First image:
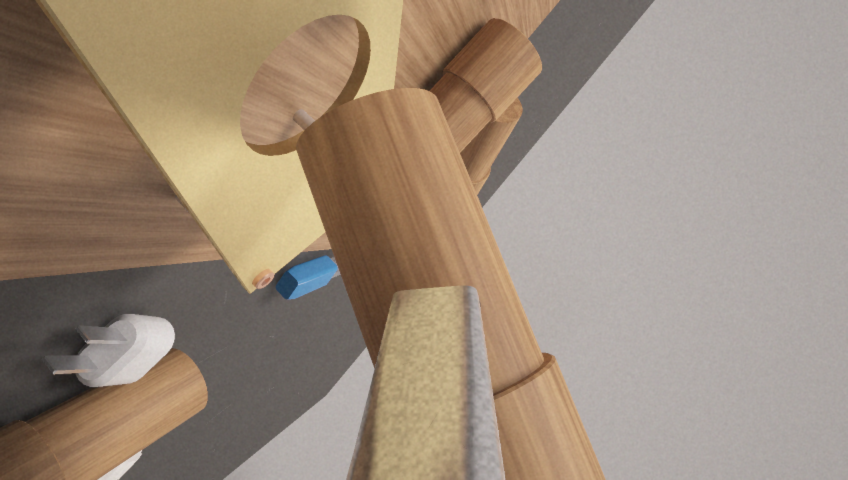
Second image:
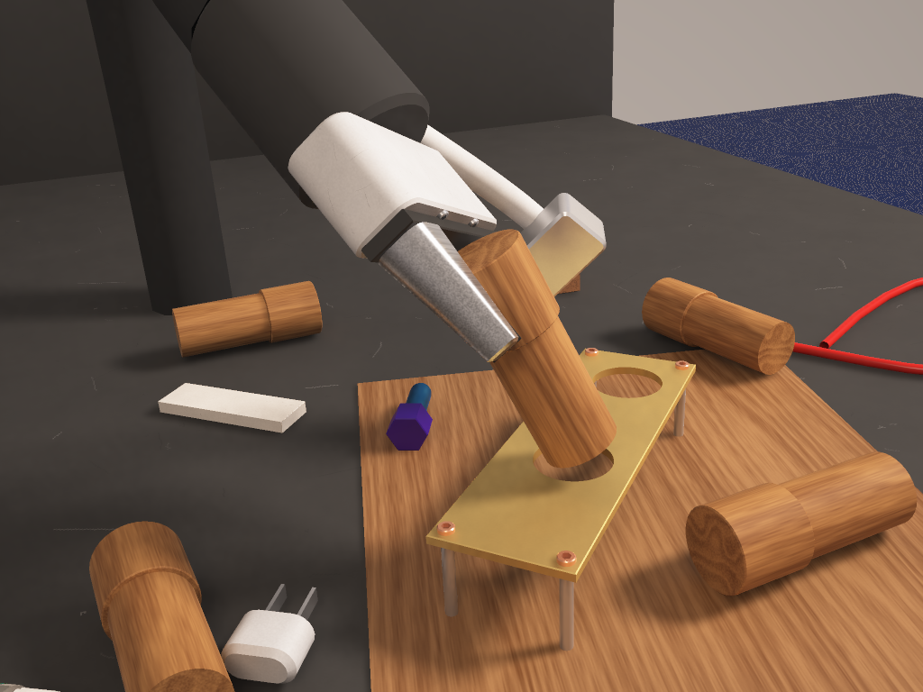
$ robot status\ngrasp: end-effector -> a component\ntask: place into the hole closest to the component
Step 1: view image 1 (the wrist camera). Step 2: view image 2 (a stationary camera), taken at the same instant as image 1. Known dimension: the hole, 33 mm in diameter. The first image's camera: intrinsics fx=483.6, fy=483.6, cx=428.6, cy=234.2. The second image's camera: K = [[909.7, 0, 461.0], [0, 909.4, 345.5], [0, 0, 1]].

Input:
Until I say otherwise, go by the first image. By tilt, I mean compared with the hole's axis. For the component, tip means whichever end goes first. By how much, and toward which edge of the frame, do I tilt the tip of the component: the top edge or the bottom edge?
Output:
25° toward the bottom edge

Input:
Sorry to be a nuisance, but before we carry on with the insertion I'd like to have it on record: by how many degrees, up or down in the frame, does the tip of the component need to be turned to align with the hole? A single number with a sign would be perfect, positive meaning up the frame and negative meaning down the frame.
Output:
-25°

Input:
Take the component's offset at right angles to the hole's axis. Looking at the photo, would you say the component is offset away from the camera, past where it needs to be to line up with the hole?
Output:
Yes

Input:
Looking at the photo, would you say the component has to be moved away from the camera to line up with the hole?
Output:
No

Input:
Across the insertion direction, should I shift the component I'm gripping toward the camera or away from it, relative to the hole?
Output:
I should shift it toward the camera.
